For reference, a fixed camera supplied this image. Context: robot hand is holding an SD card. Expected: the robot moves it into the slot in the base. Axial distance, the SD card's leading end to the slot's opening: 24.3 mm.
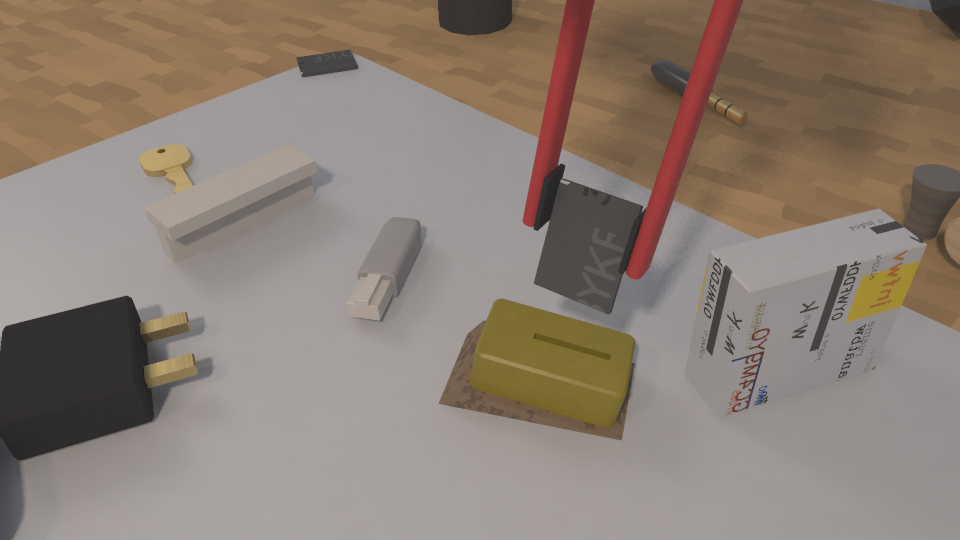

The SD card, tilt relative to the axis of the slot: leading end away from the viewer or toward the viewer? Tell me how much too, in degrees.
toward, 20°
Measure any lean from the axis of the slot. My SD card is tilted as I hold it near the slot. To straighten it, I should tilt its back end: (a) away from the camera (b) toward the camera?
b
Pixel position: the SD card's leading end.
(571, 298)
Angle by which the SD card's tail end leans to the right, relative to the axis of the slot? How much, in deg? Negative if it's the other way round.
0
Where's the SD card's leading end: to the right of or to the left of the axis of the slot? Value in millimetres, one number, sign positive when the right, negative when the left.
-3.9
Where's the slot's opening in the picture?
(571, 346)
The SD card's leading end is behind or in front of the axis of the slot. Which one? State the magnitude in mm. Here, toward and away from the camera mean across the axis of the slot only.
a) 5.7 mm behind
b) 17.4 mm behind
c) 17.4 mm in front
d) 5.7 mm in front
d
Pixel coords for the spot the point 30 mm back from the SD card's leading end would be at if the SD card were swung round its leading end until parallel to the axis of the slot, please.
(594, 215)
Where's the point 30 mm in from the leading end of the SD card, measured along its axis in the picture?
(599, 199)
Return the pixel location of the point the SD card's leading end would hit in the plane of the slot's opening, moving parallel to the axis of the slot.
(555, 355)
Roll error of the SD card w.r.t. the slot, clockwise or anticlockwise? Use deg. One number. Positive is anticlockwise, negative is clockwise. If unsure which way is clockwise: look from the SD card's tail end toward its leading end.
-18
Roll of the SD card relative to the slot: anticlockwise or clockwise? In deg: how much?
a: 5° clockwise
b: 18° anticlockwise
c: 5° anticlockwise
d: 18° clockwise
d
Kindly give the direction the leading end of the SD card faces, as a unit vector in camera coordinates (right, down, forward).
[-0.21, 0.91, 0.35]
